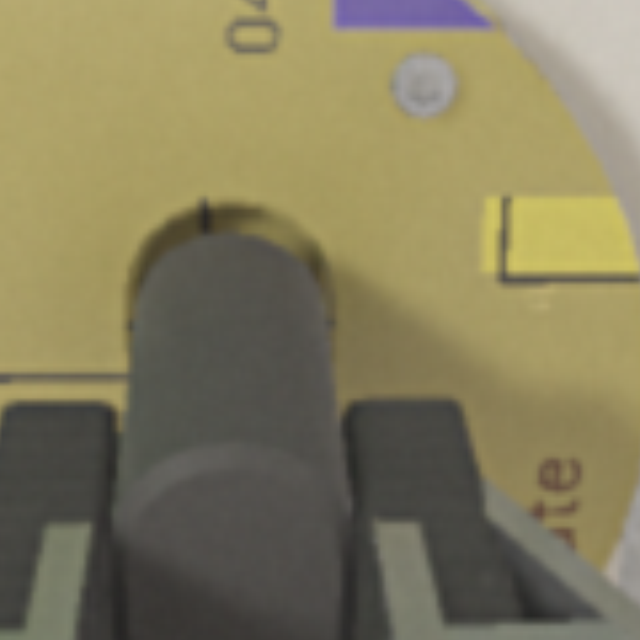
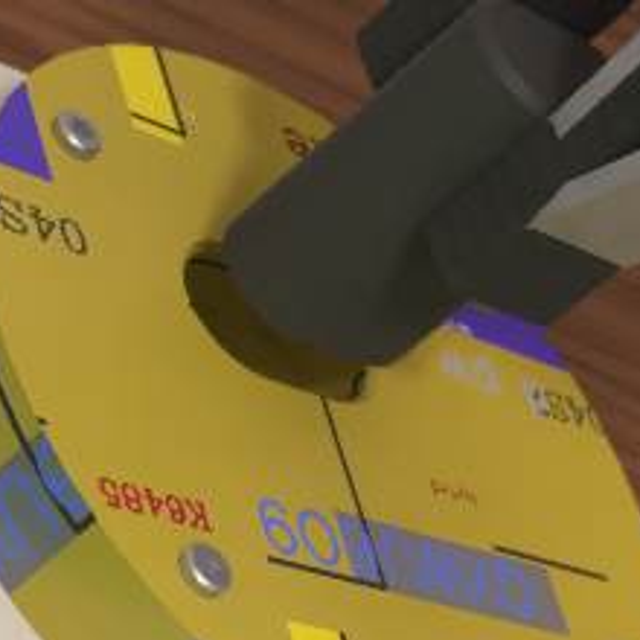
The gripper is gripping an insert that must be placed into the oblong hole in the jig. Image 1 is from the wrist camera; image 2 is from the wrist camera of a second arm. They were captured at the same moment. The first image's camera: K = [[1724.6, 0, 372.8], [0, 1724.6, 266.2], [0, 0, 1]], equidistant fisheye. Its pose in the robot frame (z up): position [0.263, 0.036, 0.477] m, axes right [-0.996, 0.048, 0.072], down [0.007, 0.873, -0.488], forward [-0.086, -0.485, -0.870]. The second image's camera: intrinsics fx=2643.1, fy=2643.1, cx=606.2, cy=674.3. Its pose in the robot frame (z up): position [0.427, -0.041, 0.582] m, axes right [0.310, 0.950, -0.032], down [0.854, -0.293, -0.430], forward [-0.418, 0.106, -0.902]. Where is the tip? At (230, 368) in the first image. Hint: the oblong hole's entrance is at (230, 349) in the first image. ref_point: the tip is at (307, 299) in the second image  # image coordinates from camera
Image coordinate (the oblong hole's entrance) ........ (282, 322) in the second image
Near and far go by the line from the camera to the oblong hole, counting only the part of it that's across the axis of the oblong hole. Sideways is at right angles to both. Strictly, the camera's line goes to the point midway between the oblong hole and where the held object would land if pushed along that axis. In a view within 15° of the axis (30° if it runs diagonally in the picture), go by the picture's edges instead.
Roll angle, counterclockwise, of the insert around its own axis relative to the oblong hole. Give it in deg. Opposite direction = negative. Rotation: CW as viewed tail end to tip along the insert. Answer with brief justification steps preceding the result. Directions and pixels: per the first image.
Across its tip, its midline runs from (150, 369) to (310, 367)
Matched to the oblong hole, that would run from (150, 369) to (310, 367)
So it's rolled about 0°
=> 0
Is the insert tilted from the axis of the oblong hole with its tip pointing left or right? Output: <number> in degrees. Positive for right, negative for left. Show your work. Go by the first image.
Tip at (230, 368)
30 mm back along its center line: (232, 546)
If it were straight, that would be at (234, 545)
The difference has a component of 1.3 px left
At about 14.01 px/mm, that's 1.3 / 14.01 = 0.1 mm
Its tail end leans asin(0.1 / 30) = 0° that way
=> 0
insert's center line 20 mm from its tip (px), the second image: (434, 191)
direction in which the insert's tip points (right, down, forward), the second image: [-0.72, 0.50, 0.49]
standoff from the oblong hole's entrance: 4.4 mm
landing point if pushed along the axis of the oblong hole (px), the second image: (281, 322)
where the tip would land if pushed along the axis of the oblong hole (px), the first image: (230, 347)
